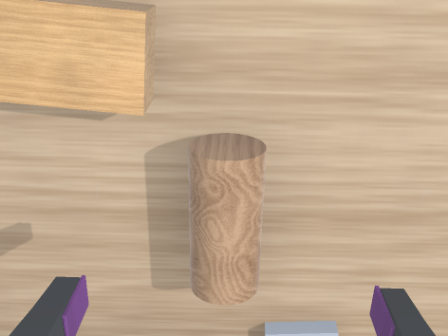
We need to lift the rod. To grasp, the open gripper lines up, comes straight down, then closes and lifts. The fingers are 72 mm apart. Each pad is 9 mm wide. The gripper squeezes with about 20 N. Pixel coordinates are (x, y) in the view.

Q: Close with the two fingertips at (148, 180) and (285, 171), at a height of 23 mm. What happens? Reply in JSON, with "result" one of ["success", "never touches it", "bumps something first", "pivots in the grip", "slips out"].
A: {"result": "success"}
